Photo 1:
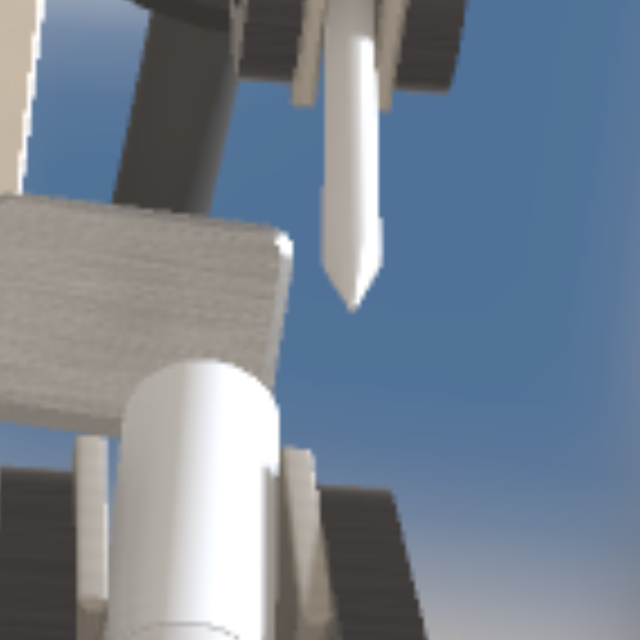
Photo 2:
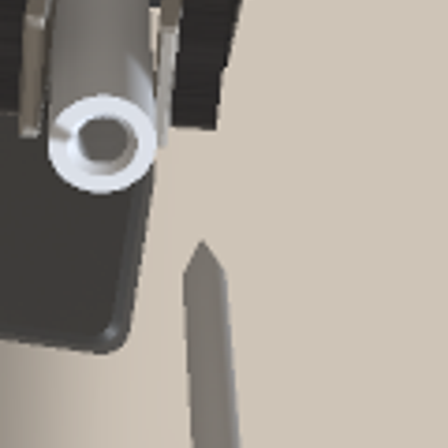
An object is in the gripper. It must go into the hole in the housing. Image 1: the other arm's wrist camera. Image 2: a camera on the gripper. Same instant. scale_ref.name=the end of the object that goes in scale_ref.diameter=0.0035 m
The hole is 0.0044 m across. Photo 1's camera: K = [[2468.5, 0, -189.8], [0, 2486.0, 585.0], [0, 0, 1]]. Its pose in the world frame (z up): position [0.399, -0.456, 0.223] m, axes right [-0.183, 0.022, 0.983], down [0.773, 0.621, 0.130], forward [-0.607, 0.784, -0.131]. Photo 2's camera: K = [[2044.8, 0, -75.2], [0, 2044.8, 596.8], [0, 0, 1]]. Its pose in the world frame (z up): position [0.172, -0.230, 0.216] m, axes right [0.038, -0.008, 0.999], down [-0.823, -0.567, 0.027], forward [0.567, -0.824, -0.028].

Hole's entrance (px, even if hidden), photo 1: [201, 426]
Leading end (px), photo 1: [352, 306]
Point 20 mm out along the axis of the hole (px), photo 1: [212, 252]
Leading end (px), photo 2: [201, 243]
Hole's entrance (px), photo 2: [102, 144]
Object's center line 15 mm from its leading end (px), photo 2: [209, 351]
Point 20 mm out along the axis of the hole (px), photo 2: [103, 275]
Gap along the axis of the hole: 9.2 mm
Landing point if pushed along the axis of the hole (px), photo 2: [197, 184]
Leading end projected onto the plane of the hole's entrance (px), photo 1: [354, 391]

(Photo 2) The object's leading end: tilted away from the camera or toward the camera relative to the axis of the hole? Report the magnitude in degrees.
1.0° toward

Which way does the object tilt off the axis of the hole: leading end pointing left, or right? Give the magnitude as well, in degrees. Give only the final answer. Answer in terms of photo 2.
0.1° right

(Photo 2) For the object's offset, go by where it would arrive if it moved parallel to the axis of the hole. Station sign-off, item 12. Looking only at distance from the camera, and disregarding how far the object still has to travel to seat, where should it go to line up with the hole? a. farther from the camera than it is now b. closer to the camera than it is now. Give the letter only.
b

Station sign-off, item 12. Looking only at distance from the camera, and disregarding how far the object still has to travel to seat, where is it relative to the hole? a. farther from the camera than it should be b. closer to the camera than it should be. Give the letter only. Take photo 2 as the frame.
a
